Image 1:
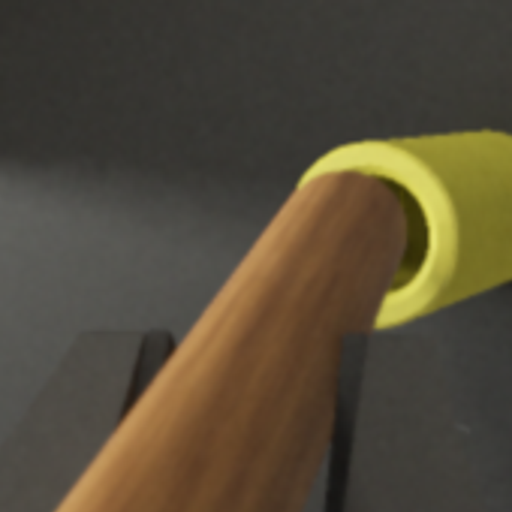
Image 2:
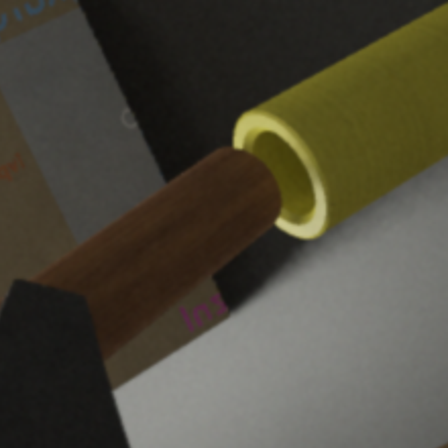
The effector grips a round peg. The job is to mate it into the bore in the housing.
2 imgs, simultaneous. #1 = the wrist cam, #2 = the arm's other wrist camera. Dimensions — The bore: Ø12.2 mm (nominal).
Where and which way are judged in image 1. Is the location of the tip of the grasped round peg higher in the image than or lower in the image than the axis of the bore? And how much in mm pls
Higher, 1.1 mm
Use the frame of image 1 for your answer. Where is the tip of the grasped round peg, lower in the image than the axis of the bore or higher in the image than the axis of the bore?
Higher
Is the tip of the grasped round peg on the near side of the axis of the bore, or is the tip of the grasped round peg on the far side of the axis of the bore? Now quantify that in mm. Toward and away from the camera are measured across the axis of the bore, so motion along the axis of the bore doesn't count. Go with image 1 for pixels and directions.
Far side, 0.2 mm
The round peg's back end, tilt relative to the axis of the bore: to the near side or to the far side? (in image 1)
Near side
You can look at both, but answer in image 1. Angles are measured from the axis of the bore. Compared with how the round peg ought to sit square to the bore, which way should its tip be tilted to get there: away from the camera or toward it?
Toward it
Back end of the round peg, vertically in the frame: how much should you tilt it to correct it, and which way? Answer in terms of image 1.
12.8°, up
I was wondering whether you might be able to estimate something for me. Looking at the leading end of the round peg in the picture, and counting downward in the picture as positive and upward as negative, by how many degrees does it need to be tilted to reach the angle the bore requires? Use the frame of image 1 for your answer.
+12.8°
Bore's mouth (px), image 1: x=369, y=236
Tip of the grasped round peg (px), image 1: x=344, y=230
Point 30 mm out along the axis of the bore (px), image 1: x=224, y=272
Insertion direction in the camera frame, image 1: [0.36, -0.05, 0.93]
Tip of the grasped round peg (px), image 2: x=241, y=189
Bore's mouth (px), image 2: x=278, y=176
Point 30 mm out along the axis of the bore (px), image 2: x=83, y=289
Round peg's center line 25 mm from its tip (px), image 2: x=113, y=285
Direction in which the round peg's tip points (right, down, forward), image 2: [0.65, -0.44, 0.62]
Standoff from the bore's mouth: 5.1 mm
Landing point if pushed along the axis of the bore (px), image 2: x=272, y=172
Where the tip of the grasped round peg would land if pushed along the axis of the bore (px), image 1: x=365, y=225
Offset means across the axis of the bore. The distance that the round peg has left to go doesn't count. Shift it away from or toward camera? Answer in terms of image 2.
Toward
